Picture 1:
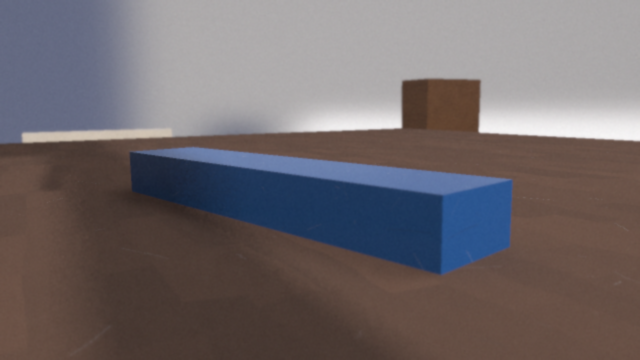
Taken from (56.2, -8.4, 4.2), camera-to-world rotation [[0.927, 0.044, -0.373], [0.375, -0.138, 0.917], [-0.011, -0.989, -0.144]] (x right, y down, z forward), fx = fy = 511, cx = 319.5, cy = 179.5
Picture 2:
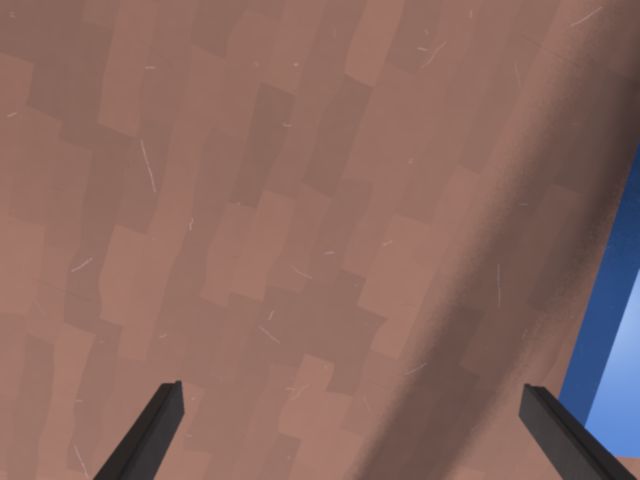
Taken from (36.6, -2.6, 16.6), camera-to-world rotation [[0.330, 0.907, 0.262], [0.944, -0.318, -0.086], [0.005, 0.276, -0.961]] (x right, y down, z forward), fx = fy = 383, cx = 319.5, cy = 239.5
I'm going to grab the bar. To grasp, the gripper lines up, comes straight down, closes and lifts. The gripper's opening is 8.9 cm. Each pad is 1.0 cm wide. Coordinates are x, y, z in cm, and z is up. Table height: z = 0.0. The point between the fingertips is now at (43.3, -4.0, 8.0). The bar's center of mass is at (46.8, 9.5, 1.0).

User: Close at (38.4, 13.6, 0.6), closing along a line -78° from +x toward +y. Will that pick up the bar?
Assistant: No
